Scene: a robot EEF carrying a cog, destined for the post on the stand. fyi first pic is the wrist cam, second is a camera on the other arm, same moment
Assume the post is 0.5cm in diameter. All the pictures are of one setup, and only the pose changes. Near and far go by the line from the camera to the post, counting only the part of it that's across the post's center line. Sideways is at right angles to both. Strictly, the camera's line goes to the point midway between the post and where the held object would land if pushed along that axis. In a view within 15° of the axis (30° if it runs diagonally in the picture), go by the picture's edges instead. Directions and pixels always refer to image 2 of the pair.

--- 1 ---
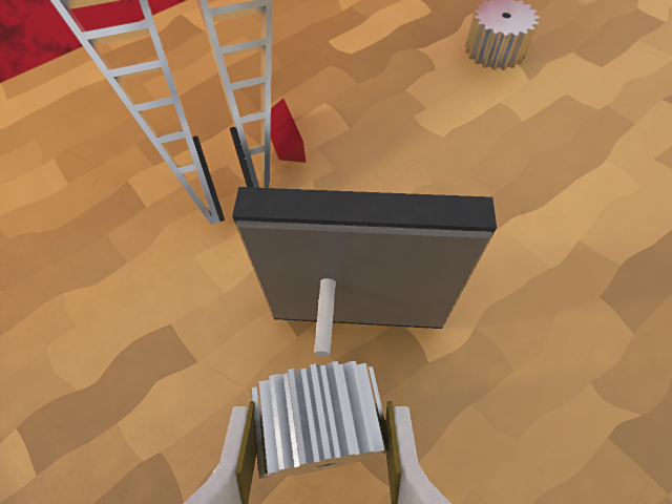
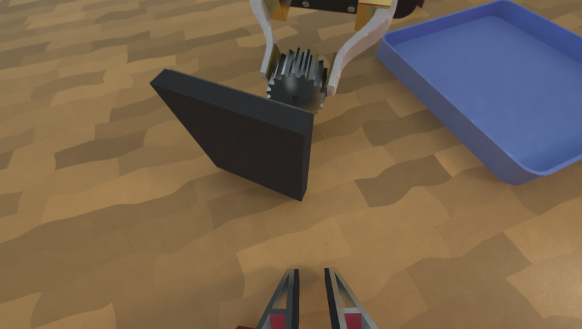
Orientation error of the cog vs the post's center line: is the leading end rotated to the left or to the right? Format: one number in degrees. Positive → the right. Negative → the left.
+13

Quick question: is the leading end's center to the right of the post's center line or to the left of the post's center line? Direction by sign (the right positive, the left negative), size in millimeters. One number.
+1
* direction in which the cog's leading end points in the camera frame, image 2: [-0.17, 0.87, -0.46]

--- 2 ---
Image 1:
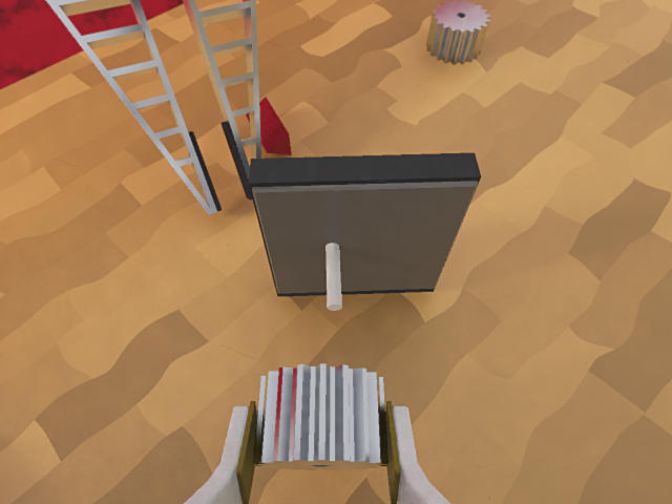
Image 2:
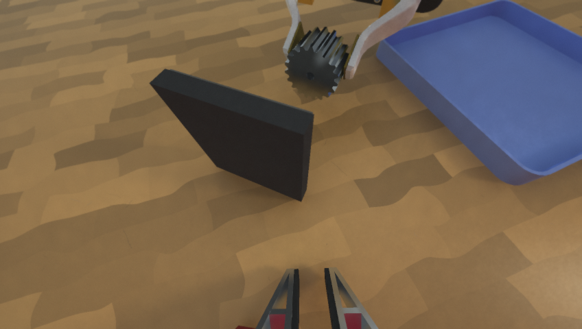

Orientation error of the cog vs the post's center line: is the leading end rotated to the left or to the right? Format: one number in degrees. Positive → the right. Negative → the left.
-3

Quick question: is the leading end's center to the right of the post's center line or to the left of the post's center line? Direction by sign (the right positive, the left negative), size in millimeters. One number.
+2
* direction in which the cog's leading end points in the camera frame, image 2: [-0.44, 0.79, -0.43]

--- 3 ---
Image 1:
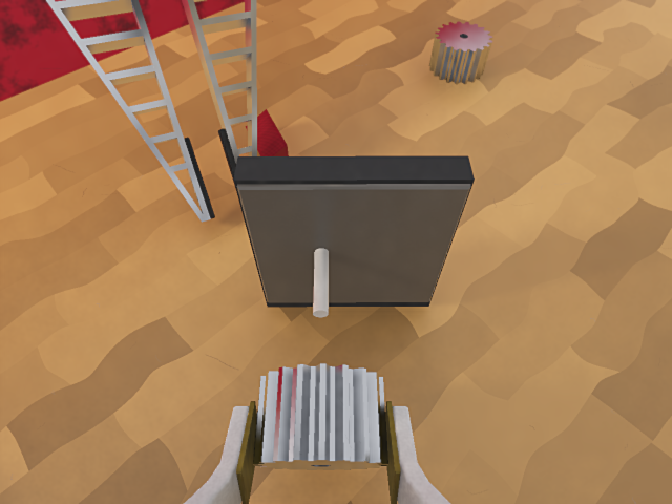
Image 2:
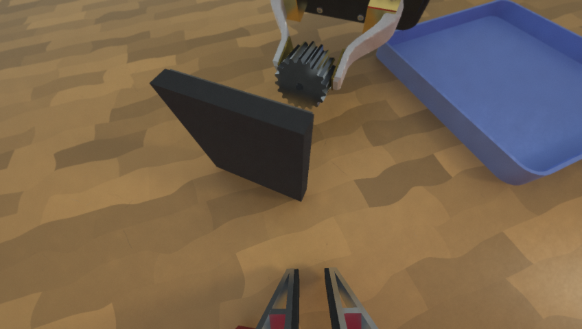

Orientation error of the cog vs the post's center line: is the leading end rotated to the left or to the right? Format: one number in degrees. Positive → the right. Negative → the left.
-2

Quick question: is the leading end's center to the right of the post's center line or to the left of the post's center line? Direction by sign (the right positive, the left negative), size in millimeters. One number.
0
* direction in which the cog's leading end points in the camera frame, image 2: [-0.41, 0.77, -0.49]
